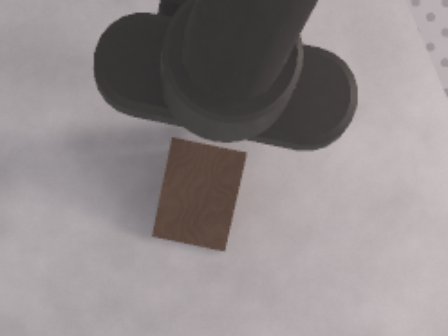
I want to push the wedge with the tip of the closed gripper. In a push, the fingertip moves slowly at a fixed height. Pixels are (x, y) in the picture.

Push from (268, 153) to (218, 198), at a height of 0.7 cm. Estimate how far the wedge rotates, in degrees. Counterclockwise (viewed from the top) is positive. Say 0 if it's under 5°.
-29
